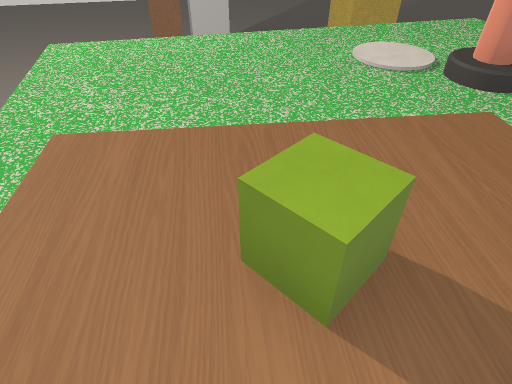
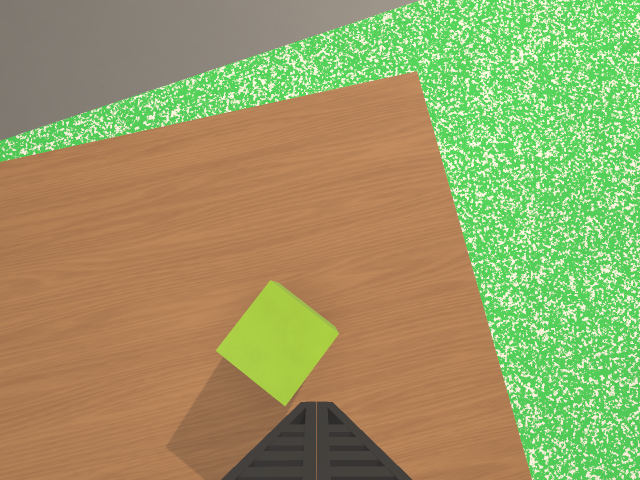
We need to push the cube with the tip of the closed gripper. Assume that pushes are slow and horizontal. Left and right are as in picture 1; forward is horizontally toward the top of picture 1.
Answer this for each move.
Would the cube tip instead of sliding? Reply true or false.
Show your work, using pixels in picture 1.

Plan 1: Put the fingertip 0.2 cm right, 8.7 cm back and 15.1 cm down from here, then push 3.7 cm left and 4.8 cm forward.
Center of mass: (319, 222)
Path: (390, 318) to (272, 217)
The push is 4.5 cm up, and the edge of the base is 3.6 cm past the center of mass.
Tipping takes table friction over about 0.8, and most tables have less.
Answer: false
